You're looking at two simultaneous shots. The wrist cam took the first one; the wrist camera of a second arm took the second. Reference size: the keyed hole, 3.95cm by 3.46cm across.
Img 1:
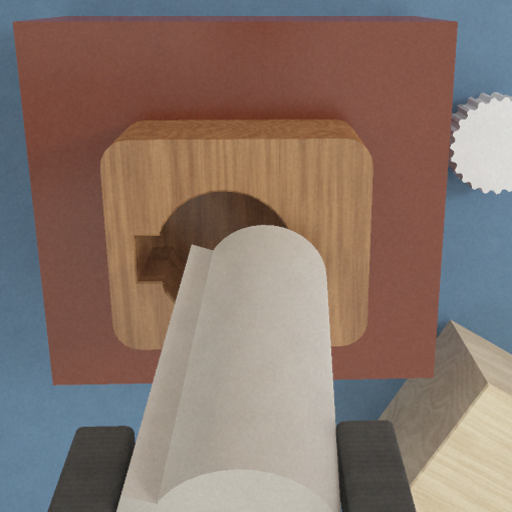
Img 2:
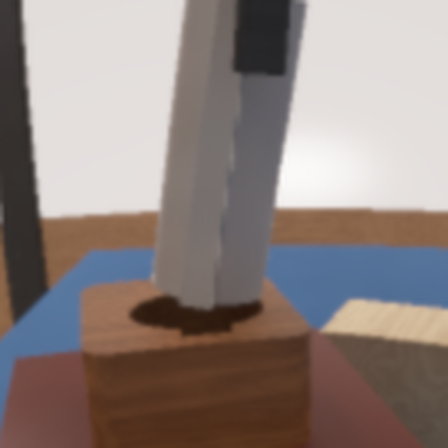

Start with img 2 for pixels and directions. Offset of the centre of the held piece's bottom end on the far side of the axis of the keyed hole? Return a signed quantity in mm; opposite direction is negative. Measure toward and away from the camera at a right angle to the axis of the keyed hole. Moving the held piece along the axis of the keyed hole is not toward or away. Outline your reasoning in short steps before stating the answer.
Img 2: tip at (207, 286), keyed hole at (195, 308)
Img 1: tip at (265, 279), keyed hole at (224, 258)
Let g be the gap along the axis, d the offset away from img 2's camera, and s the offset to the right in img 2
s ≈ 3.2 mm
In img 2 it looks 6.0 mm out along the axis: 0.96 g + 0.28 d = 6.0
In img 1 it looks 10.8 mm across the axis (right is positive): 1.0 d + 0.02 s = 10.8
Solving: g = 3.1 mm, d = 10.7 mm
Final answer: +10.7
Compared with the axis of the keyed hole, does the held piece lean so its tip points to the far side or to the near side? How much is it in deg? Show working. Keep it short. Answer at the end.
If it were straight, the held piece would be seen about 75° from end-on
It's seen about 74° from end-on
Its back end leans 75 - 74 = 1° to the near side, so its tip points to the far side
Final answer: Far side, 1 degree
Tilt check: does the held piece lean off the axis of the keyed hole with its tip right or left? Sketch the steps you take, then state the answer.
Tip at (207, 286)
50 mm back along its center line: (231, 105)
If it were straight, that would be at (198, 104)
The difference has a component of 32.2 px right
At about 3.92 px/mm, that's 32.2 / 3.92 = 8.2 mm
Its back end leans asin(8.2 / 50) = 9° that way, so its tip points left
Final answer: Left
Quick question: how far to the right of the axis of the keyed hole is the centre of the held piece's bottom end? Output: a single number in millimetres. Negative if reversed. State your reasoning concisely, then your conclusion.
Tip at (207, 286), keyed hole at (195, 308)
Gap along the axis ≈ 3.1 mm
Pushed straight in, it lands at (207, 297)
Its miss has a component of 12.1 px right
Scale that way ≈ 3.73 px/mm
Offset = 12.1 / 3.73 = 3.2 mm
Final answer: +3.2
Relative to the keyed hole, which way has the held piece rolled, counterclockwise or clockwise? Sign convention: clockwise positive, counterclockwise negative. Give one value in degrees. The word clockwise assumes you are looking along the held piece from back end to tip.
+17
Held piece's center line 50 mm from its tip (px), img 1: (254, 412)
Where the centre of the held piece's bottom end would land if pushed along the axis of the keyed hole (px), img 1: (265, 275)
